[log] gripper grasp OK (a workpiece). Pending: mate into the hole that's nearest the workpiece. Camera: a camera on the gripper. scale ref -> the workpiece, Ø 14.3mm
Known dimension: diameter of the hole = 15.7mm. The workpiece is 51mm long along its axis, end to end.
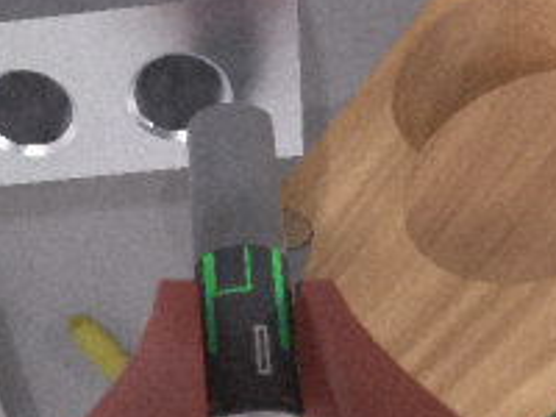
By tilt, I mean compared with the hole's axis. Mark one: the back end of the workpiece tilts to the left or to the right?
right

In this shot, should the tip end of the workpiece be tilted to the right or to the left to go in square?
It should be tilted to the right.

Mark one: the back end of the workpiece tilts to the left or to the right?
right

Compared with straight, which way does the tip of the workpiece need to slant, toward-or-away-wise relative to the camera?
Away from the camera

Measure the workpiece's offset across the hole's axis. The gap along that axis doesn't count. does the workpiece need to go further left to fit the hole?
yes

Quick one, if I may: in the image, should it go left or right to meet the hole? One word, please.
left

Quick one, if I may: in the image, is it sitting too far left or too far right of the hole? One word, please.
right
